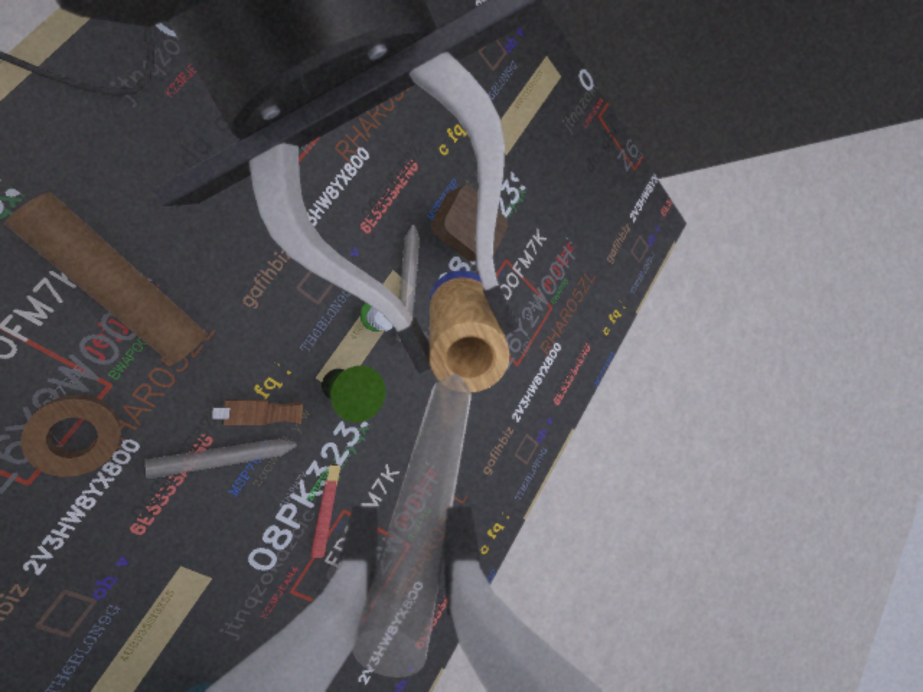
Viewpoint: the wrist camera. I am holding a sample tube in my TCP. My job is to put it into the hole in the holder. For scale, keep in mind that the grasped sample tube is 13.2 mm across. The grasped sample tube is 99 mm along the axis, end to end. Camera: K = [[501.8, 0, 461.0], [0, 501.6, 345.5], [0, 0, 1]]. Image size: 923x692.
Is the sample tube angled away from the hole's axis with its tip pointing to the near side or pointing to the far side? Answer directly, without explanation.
Far side

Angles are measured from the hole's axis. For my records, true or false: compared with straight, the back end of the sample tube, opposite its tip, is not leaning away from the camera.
True

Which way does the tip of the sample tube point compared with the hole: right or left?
Right

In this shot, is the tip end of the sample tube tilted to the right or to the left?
It's tilted to the right.

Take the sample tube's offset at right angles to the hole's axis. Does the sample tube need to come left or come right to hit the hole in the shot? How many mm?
Right, 5.8 mm

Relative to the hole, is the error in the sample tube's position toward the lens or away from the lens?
Away from the lens

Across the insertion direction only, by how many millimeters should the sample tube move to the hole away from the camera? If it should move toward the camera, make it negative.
-6.6 mm

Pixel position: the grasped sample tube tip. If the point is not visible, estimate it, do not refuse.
(455, 378)

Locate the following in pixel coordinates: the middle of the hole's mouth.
(469, 359)

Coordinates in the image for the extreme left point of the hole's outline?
(446, 362)

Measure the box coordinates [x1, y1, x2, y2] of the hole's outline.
[446, 337, 493, 379]

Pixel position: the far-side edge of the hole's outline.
(472, 379)

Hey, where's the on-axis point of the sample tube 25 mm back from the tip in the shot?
(445, 418)

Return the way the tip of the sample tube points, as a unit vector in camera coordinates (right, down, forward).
[0.11, -0.43, 0.89]

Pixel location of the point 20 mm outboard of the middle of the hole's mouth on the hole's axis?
(474, 389)

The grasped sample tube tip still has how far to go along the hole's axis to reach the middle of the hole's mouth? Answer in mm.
0.4 mm

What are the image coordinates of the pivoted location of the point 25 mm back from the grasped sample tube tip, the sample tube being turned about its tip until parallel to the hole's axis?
(459, 419)

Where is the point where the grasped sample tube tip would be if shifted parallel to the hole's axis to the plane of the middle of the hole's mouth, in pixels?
(455, 377)

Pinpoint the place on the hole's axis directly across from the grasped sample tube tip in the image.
(469, 359)

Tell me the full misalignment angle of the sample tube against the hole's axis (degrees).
10°
